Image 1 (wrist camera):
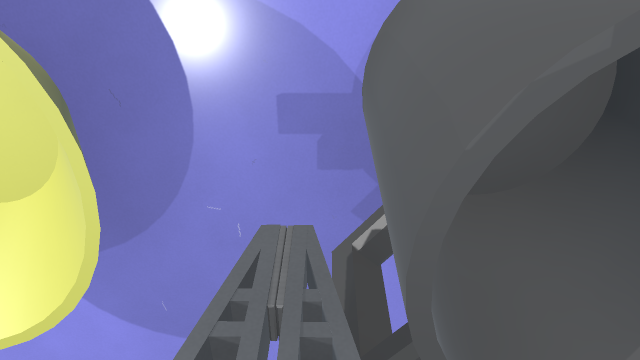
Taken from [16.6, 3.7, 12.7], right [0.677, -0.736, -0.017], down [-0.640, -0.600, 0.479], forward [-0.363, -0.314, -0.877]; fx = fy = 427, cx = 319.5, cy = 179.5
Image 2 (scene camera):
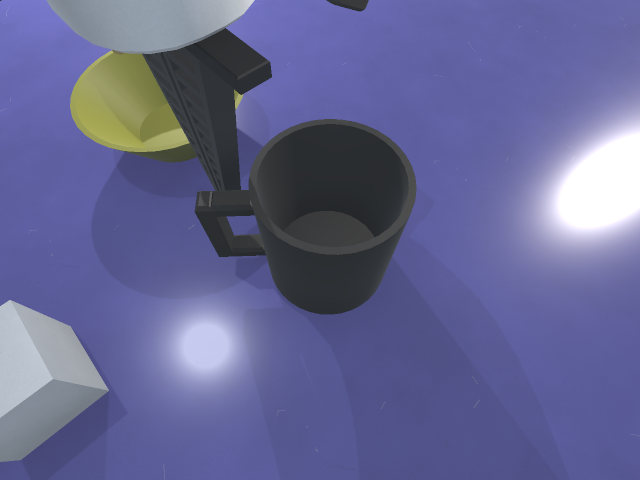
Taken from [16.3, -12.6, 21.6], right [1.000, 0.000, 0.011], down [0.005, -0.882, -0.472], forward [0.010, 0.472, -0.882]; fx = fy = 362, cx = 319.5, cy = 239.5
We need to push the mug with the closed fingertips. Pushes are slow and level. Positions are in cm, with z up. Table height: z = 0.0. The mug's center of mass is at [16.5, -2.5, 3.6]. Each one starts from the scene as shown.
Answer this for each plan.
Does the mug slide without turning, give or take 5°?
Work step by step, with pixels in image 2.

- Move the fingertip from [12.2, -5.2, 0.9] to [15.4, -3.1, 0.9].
Center of mass: [318, 231]
Path: [246, 293] to [301, 261]
Looking along the push, its line passes 0.1 cm left of the center of mass.
That leaves almost no lever to turn it.
Answer: Yes

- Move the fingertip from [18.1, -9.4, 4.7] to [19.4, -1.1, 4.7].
Center of mass: [318, 231]
Path: [353, 352] to [371, 201]
Looking along the push, its line passes 2.7 cm right of the center of mass.
Pushing on the right turns it counterclockwise.
Answer: No

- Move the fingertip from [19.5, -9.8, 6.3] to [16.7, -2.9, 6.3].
Center of mass: [318, 231]
Path: [393, 354] to [323, 212]
The line of the push goes through the center of mass.
That leaves almost no lever to turn it.
Answer: Yes
